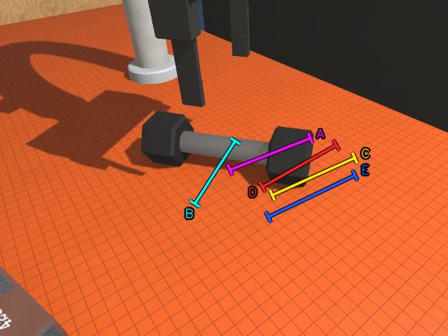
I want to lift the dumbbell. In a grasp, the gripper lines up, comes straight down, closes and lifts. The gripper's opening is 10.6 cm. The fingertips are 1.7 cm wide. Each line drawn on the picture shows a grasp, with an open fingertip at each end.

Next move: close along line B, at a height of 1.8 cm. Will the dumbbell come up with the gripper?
Yes.
